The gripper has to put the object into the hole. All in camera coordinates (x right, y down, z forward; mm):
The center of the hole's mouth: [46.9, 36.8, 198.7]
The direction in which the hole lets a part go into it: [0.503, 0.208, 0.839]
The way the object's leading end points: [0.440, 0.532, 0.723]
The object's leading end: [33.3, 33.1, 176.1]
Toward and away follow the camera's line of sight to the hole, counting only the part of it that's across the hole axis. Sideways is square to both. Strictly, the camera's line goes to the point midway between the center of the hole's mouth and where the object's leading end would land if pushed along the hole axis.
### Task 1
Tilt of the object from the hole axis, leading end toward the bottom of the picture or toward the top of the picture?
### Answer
Down
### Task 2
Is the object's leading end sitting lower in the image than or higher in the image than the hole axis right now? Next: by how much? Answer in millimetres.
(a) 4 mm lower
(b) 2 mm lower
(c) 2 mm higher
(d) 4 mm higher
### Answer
b
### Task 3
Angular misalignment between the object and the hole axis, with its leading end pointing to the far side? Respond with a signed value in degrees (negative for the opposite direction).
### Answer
-2
